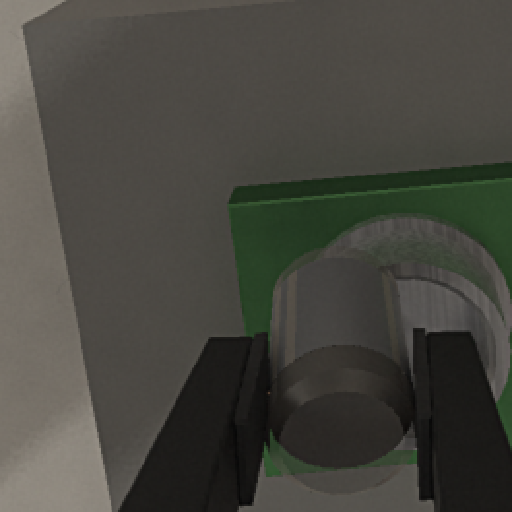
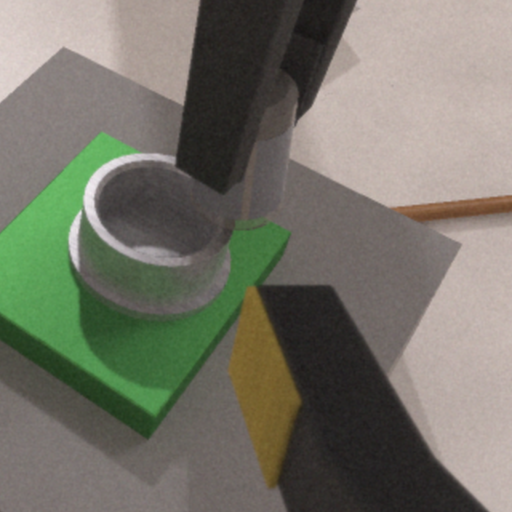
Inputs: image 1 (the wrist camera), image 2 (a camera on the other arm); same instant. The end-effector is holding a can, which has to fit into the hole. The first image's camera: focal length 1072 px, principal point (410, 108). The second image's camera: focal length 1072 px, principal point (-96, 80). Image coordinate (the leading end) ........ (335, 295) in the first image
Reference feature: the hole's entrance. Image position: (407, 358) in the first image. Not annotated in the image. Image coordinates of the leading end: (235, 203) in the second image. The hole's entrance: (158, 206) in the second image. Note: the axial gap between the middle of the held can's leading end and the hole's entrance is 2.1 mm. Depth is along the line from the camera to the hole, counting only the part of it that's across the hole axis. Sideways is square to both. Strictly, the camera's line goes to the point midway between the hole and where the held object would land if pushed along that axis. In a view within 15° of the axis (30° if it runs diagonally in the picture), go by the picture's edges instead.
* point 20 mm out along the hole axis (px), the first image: (410, 423)
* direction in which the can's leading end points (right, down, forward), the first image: [-0.09, -0.36, 0.93]
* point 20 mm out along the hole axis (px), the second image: (173, 147)
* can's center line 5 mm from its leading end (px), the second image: (236, 188)
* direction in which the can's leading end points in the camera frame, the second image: [0.12, 0.76, 0.64]
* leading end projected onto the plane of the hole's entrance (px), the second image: (233, 208)
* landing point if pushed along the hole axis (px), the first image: (336, 290)

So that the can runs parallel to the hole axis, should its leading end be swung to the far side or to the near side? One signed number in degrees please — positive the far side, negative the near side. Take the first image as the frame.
6.1

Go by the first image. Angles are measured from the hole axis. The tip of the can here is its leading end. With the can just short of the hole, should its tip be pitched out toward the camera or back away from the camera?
Back away from the camera

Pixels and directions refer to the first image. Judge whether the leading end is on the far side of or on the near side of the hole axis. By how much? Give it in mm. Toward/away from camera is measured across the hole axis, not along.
12 mm to the near side

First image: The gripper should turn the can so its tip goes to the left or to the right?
So the tip goes to the right.

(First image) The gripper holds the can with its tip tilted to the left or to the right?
The tip is tilted to the left.

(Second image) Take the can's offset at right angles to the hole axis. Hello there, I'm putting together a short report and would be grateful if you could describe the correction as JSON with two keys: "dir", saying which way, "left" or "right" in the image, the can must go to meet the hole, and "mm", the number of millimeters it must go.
{"dir": "left", "mm": 16}
